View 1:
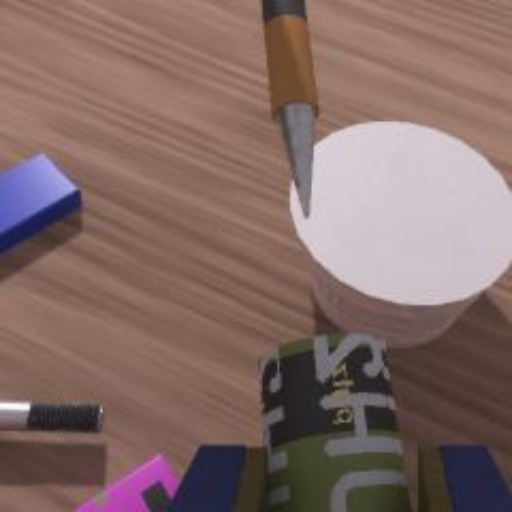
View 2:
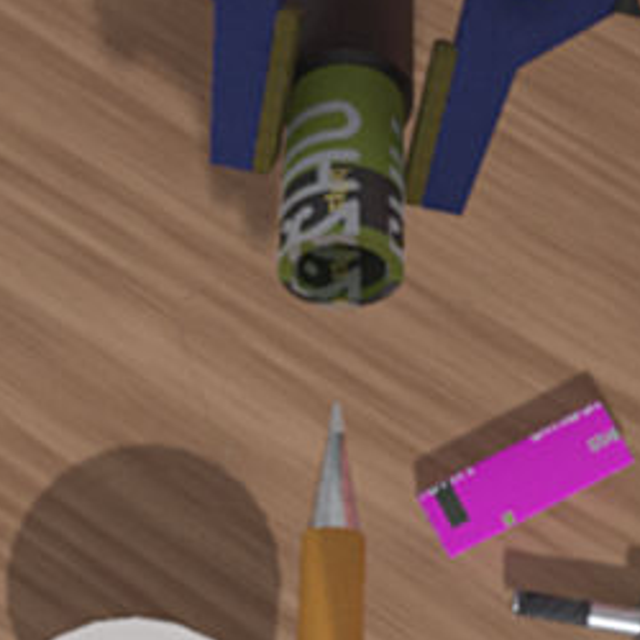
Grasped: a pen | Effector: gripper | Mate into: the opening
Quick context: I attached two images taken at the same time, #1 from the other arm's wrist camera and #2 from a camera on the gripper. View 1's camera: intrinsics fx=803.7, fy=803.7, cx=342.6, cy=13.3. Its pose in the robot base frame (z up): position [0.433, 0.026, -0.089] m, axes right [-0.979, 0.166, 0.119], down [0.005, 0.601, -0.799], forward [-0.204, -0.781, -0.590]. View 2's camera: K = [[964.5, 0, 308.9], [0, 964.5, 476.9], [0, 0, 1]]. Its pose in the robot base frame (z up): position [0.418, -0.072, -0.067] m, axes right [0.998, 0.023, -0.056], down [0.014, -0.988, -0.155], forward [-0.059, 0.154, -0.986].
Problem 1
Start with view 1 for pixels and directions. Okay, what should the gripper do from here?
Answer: It's lined up and straight, so slide it straight in.
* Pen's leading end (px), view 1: [307, 217]
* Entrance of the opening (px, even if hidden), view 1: [322, 354]
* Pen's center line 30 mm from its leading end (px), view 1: [287, 45]
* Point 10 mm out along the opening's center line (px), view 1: [313, 277]
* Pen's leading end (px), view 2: [337, 404]
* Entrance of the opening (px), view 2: [340, 273]
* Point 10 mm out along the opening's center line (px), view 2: [338, 341]
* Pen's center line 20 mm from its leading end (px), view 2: [332, 564]
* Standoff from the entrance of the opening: 18.6 mm
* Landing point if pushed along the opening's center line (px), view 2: [340, 273]
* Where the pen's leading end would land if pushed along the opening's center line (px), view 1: [322, 354]
